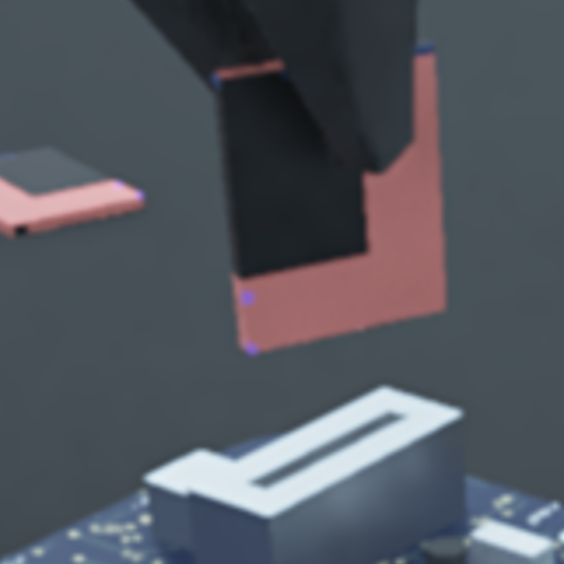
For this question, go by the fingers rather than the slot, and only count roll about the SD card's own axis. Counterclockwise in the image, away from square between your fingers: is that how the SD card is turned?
No
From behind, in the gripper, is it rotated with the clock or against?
with
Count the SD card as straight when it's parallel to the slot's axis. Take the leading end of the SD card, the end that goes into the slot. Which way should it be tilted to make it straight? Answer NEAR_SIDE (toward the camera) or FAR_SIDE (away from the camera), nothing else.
NEAR_SIDE
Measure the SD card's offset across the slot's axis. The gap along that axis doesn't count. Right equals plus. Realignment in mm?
-2.8 mm
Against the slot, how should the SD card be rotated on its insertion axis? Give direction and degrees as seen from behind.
Anticlockwise 26°
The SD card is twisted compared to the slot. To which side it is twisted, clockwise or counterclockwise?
Clockwise
